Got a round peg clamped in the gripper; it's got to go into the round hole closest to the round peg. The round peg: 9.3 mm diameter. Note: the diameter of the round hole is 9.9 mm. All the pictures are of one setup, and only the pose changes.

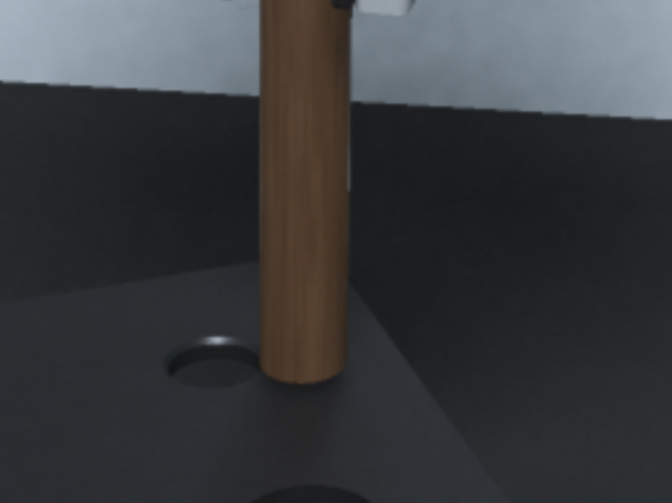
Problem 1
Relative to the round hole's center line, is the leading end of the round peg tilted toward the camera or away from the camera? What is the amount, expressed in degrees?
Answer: away, 1 deg
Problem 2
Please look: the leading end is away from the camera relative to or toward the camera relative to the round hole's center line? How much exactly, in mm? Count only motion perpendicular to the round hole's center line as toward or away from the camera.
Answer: toward, 3 mm
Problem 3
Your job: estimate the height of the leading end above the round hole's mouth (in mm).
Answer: 1 mm

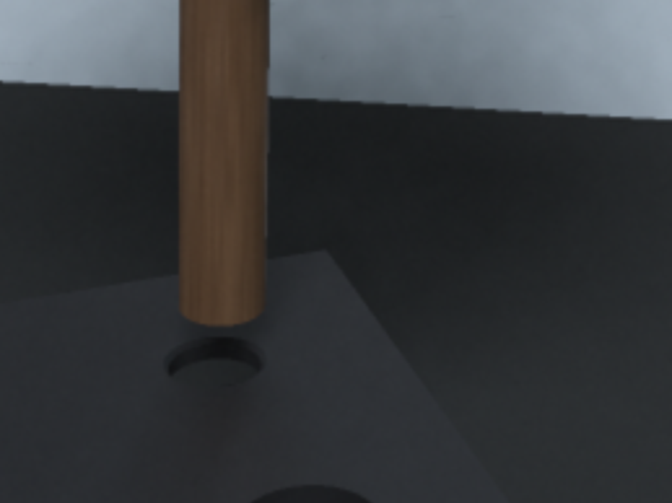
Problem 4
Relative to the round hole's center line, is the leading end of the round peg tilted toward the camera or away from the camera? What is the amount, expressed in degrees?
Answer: 0 deg
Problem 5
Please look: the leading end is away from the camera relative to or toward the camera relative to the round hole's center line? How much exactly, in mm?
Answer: away, 4 mm
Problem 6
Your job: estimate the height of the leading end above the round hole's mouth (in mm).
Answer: 5 mm

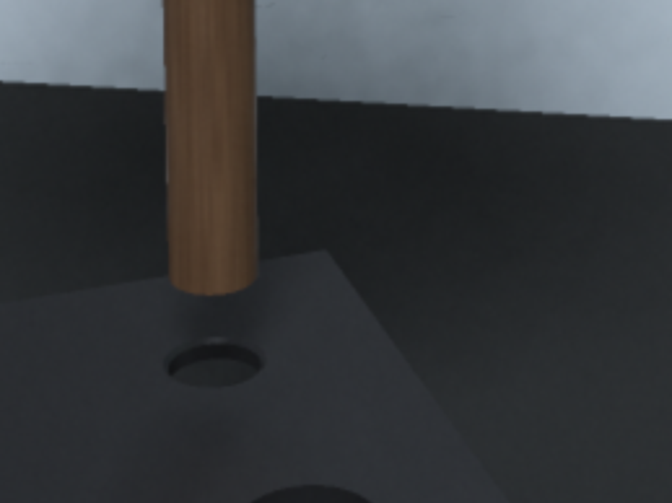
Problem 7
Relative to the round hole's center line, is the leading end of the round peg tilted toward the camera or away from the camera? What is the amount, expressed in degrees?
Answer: 0 deg
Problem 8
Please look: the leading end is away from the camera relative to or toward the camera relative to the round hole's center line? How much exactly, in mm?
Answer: 0 mm
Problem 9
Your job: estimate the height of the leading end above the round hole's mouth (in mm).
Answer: 10 mm

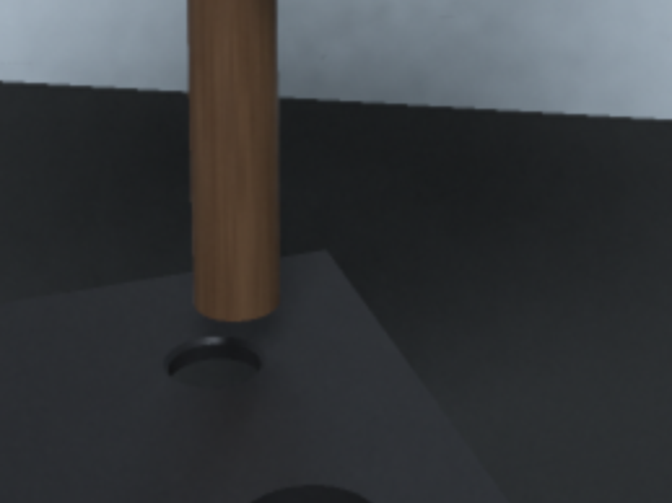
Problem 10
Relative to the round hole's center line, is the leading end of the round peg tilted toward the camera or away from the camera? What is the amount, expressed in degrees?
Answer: 0 deg
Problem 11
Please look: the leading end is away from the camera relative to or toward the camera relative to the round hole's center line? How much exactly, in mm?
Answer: away, 4 mm
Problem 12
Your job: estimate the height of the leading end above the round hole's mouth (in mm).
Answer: 5 mm

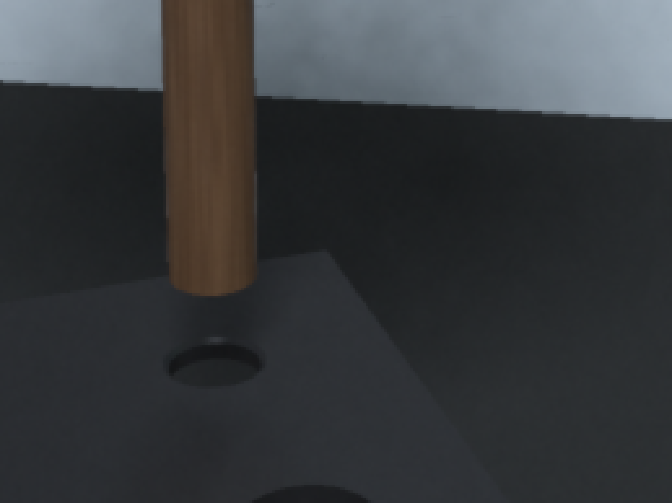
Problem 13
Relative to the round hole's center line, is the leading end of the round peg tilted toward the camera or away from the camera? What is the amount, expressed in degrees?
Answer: 0 deg
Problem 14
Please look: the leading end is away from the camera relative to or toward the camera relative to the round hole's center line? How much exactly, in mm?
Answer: 0 mm
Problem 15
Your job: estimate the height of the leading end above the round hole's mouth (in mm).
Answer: 11 mm

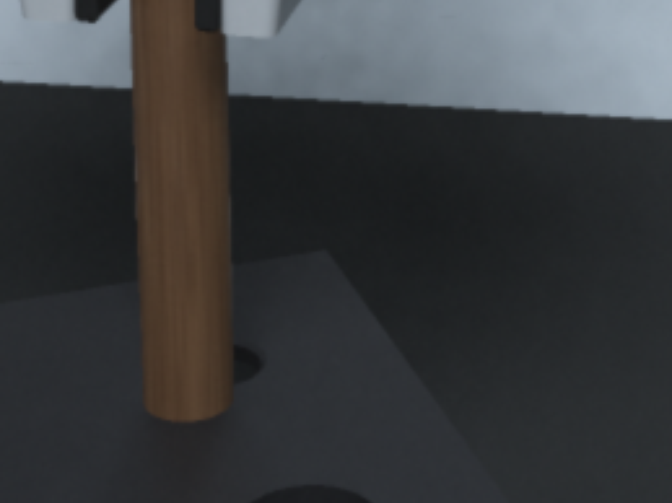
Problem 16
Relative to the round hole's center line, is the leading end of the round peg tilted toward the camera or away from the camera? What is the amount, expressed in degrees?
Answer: 0 deg
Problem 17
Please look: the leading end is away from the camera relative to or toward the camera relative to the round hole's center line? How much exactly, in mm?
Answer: toward, 8 mm
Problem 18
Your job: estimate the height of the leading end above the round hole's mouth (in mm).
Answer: 0 mm

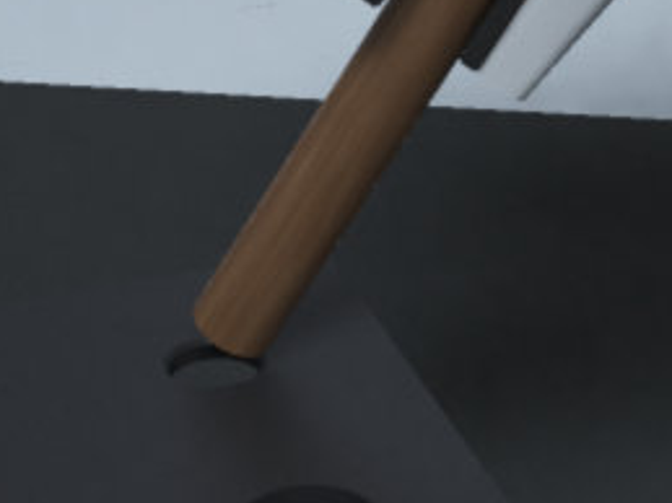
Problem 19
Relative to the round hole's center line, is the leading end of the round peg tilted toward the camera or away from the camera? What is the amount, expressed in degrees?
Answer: away, 9 deg
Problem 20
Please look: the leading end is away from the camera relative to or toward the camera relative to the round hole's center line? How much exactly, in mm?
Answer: away, 1 mm
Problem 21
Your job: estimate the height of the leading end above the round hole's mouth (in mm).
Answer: 3 mm

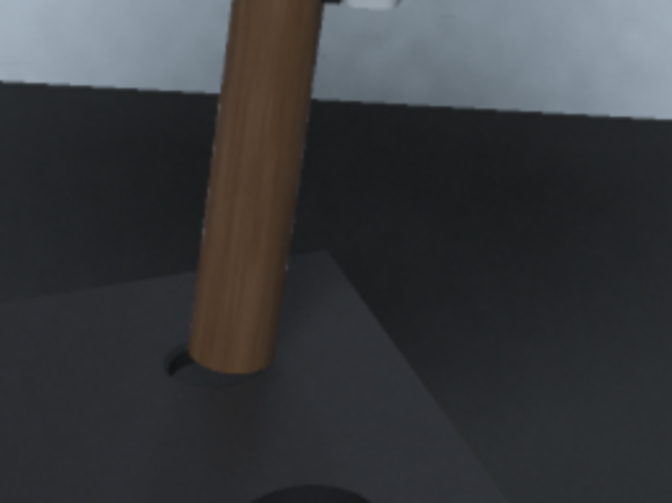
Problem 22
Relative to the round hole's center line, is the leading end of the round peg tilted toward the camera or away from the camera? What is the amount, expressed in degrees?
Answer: away, 2 deg
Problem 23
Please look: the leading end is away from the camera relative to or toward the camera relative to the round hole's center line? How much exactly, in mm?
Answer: away, 1 mm
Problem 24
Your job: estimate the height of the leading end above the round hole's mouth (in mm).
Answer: 1 mm
